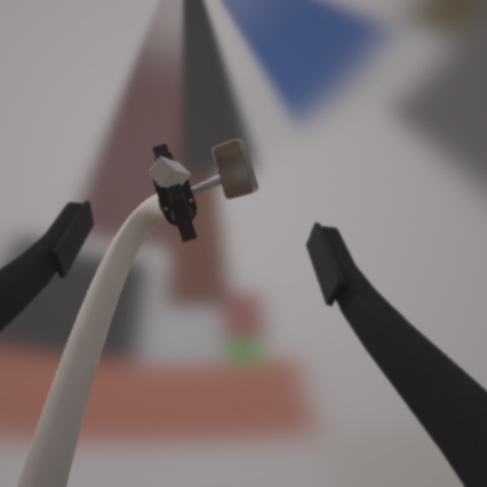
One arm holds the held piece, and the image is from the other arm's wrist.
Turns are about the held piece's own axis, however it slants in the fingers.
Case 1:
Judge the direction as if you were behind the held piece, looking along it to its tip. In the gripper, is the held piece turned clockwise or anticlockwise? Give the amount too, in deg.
Clockwise, 28°

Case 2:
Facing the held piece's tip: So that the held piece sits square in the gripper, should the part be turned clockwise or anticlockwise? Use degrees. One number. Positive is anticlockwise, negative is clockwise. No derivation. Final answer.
-28

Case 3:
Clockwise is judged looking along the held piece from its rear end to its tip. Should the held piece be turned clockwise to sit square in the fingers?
No

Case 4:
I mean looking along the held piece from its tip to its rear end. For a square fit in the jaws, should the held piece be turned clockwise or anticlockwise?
Clockwise
